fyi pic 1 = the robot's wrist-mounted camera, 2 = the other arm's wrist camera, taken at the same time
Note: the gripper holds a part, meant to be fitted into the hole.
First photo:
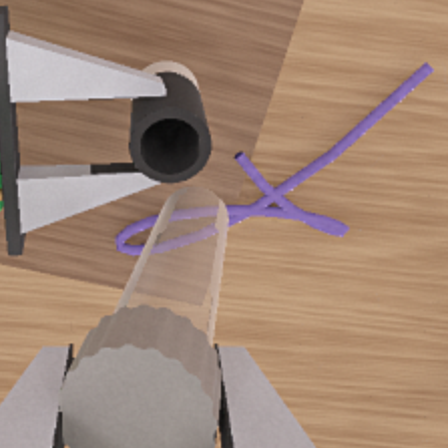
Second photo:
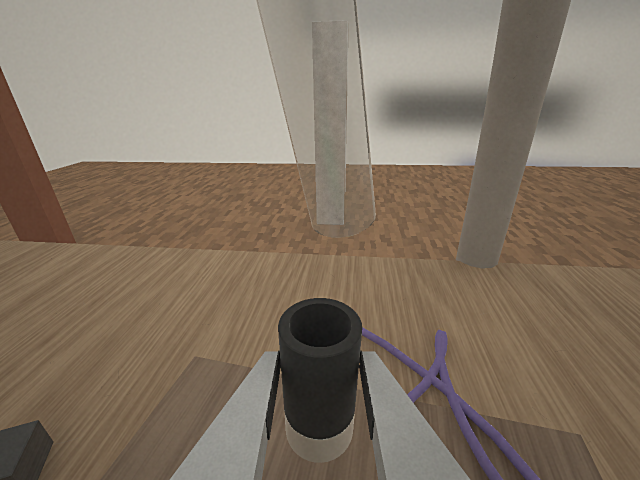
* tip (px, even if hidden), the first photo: [195, 217]
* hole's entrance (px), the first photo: [170, 146]
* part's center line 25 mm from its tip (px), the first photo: [186, 247]
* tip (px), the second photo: [343, 219]
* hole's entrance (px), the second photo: [320, 323]
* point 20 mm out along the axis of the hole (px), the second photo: [320, 278]
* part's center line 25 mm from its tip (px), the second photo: [331, 147]
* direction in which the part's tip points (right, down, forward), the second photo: [0.18, 0.78, 0.60]
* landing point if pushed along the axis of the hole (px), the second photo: [339, 311]
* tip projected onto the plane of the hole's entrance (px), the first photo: [187, 165]
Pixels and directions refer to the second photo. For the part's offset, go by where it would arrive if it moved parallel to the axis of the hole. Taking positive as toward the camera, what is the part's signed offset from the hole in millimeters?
-7.0 mm
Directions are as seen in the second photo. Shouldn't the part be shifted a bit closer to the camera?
Yes
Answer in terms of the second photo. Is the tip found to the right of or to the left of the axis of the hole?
right
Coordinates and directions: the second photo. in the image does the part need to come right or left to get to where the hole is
left
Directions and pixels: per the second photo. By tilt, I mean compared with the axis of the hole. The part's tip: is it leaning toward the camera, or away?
away
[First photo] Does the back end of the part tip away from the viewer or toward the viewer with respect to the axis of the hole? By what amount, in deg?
12° toward
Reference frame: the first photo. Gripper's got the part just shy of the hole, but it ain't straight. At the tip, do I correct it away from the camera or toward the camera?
Toward
